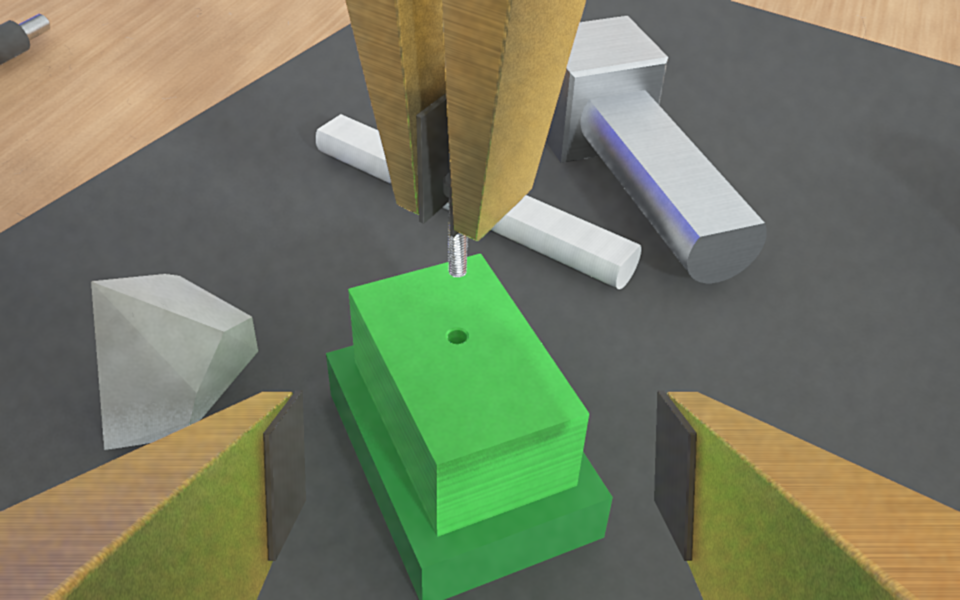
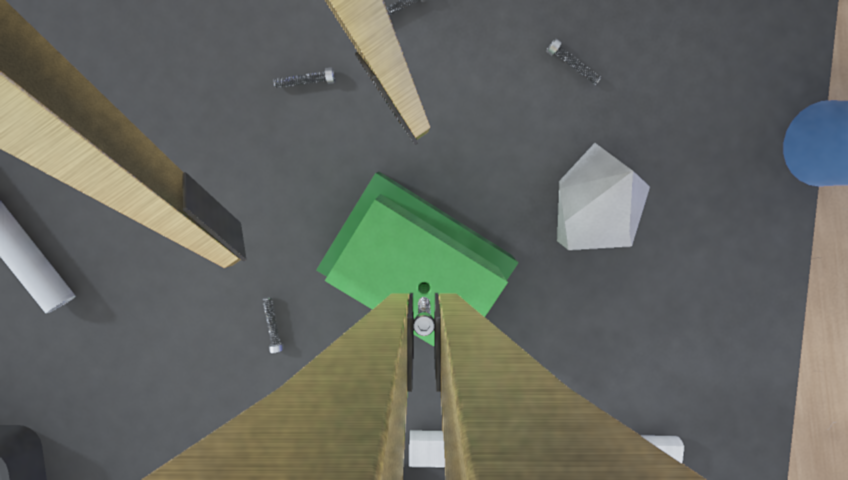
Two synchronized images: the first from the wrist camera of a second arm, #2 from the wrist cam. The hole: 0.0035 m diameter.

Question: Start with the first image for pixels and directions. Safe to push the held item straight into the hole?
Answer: Yes. It's lined up and straight, so push it straight in.
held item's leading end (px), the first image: (457, 271)
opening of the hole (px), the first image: (457, 335)
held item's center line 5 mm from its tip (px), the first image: (457, 247)
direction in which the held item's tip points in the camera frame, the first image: [-0.03, 0.73, 0.69]
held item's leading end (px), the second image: (424, 302)
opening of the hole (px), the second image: (424, 288)
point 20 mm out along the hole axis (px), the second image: (424, 309)
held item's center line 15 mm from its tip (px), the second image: (424, 321)
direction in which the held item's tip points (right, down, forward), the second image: [0.00, -0.16, 0.99]
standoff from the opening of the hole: 15 mm
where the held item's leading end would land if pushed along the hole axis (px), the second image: (424, 287)
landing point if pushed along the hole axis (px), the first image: (456, 336)
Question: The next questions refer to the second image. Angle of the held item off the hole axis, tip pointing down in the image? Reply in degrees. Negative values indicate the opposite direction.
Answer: 0
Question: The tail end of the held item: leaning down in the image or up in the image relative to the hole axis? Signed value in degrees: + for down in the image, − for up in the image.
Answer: 0
